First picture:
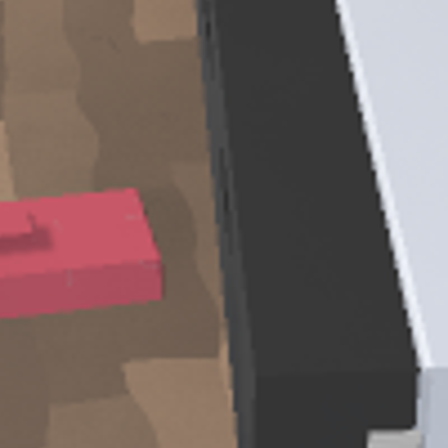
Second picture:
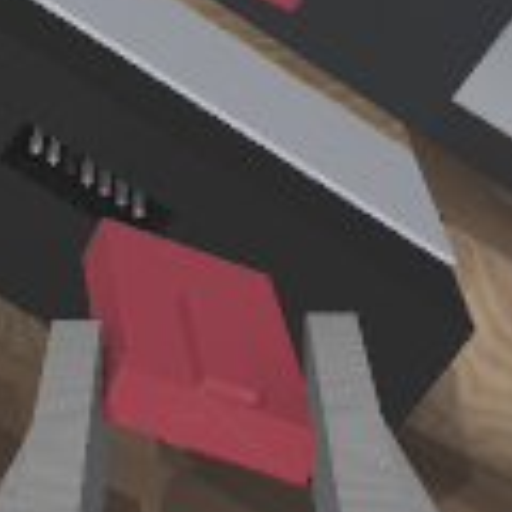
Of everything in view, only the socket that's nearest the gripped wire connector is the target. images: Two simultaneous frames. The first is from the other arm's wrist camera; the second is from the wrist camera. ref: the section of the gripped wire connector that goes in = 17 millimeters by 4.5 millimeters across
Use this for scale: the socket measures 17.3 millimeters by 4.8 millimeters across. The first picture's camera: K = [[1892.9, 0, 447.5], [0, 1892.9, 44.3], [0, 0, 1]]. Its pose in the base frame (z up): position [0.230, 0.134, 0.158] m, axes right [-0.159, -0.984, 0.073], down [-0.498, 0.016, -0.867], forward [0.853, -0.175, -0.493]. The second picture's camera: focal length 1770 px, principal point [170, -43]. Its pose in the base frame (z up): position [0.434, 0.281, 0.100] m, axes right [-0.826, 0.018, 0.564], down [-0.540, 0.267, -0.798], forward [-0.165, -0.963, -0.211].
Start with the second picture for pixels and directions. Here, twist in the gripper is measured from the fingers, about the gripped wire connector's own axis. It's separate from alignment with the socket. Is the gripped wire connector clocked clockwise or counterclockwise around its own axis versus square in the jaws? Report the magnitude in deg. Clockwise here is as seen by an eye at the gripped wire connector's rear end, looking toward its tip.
Clockwise, 26.7 degrees

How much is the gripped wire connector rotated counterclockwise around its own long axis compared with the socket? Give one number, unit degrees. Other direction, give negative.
9.7

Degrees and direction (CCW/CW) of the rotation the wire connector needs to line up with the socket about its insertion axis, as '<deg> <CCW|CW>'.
9.7 CW

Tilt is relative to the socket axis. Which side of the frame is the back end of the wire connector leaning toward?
Right

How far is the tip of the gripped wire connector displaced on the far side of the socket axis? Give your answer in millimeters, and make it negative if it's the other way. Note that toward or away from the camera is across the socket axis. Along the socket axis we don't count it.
4

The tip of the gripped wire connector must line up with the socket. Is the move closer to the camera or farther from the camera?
Closer

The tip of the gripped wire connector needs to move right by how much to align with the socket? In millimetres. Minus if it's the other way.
-8

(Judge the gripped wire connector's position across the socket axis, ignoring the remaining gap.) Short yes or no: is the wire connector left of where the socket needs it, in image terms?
No

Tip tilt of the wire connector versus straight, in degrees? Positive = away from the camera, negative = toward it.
-4.3°

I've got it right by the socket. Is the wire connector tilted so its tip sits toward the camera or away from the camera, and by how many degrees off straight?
Tip toward the camera, 4.3°
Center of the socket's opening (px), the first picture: [225, 196]
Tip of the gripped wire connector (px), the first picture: [150, 241]
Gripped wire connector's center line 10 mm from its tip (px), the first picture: [51, 252]
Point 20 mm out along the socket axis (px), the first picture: [36, 202]
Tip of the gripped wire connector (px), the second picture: [176, 264]
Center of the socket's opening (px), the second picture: [87, 187]
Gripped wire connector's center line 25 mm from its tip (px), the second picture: [213, 422]
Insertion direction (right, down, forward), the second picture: [-0.02, -0.27, 0.96]
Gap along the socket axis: 8 mm
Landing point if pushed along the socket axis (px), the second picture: [174, 228]
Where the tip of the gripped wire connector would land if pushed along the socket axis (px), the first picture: [231, 238]

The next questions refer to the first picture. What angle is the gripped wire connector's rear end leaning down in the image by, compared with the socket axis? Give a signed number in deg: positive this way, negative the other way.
4.5
